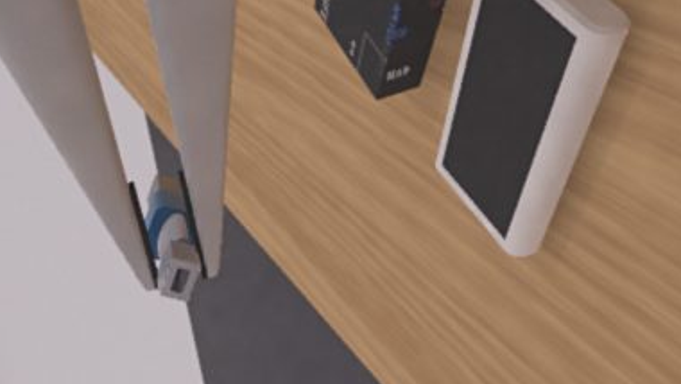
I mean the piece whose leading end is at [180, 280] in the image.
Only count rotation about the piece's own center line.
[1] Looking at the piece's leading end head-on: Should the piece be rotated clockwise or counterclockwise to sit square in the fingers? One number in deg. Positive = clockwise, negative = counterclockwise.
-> -31.1

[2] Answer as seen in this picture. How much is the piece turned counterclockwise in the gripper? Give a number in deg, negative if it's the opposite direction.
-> -31.1

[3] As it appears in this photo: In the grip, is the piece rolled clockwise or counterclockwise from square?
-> Clockwise

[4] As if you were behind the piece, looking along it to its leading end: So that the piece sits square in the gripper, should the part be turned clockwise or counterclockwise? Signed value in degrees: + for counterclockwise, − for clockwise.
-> -31.1
